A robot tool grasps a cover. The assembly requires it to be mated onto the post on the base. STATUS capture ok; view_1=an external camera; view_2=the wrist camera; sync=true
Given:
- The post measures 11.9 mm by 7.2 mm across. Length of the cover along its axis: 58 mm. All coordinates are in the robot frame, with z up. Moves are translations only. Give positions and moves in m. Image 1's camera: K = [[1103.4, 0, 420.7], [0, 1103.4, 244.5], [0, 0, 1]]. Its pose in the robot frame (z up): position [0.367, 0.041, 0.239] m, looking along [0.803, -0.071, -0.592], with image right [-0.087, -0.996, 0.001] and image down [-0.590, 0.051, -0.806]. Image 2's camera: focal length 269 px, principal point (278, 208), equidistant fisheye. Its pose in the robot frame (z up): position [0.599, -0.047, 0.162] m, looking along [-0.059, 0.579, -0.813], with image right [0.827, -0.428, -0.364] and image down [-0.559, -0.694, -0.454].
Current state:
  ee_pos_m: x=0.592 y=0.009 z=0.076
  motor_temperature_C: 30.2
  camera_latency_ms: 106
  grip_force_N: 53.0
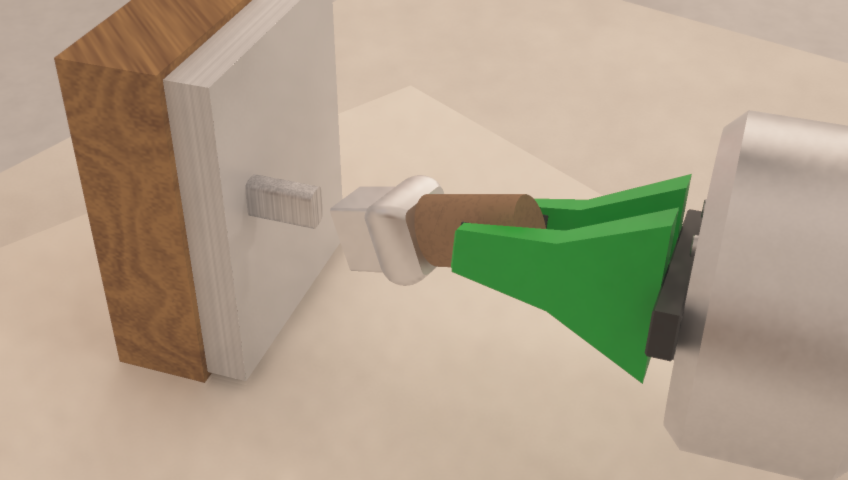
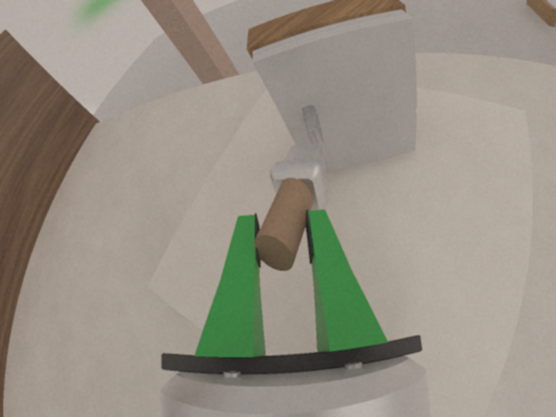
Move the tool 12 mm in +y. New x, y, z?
x=0.592 y=0.021 z=0.076
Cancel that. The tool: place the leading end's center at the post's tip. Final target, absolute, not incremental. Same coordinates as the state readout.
x=0.602 y=0.020 z=0.076
